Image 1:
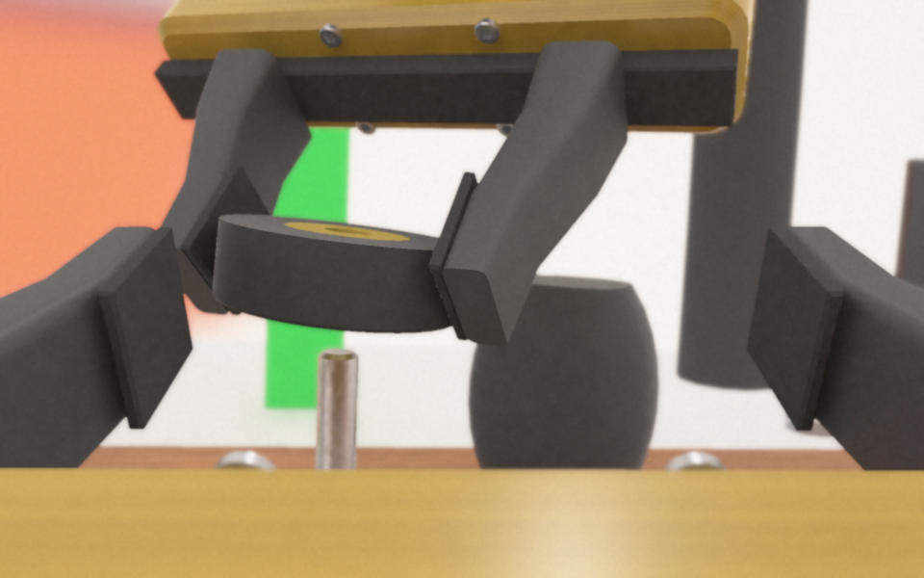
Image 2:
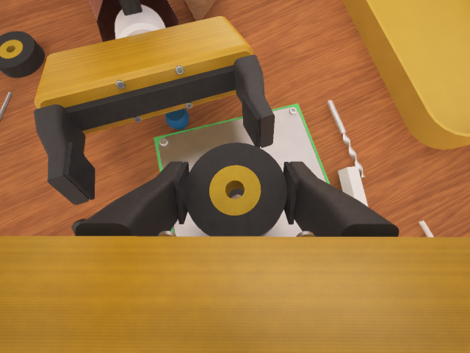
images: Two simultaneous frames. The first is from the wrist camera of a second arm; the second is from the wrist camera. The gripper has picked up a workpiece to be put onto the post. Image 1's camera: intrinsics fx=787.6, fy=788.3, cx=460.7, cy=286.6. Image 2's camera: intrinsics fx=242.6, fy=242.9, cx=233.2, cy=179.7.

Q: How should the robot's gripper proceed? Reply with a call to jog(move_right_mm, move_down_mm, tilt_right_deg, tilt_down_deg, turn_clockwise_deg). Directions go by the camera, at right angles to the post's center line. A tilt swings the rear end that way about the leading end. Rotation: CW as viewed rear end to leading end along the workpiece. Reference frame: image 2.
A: jog(0.0, 0.4, 5, 0, 0)
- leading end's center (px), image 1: (339, 307)
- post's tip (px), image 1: (338, 351)
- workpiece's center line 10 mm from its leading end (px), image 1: (345, 251)
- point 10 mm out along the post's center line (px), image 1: (340, 296)
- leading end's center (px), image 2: (237, 196)
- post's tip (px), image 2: (237, 201)
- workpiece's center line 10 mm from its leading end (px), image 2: (235, 191)
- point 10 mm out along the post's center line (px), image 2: (237, 196)
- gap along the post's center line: 8 mm
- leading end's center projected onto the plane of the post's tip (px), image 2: (237, 200)
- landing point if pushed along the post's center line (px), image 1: (337, 351)
